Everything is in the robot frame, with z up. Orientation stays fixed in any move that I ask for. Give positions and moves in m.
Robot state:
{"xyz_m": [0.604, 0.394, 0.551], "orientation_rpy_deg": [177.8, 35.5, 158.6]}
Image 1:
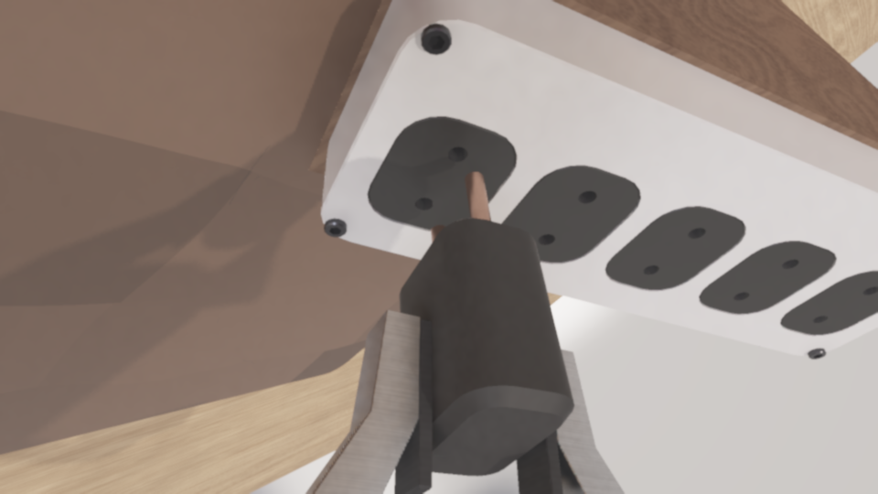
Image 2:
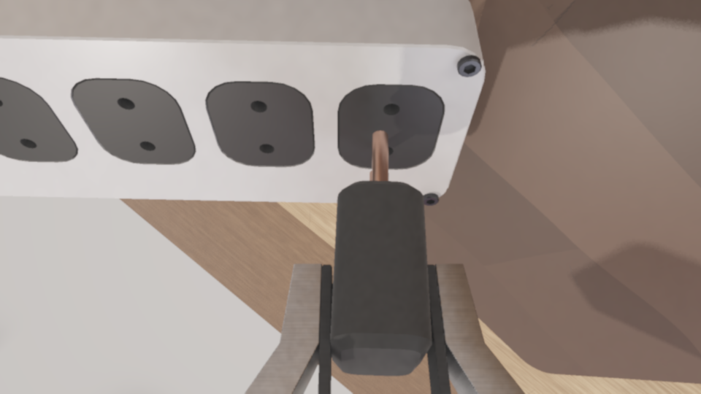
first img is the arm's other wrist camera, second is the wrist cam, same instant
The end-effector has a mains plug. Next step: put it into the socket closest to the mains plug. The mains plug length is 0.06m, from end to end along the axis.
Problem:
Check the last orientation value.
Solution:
[177.8, 35.5, 158.6]

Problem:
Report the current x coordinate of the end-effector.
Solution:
0.604 m
